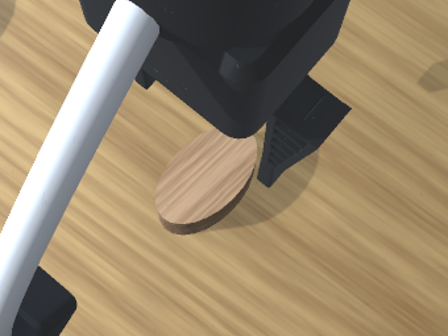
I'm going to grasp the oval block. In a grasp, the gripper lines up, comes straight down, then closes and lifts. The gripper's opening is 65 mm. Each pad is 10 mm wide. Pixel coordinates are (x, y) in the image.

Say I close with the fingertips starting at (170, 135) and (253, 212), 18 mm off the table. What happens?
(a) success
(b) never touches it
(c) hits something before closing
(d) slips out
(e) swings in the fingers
a
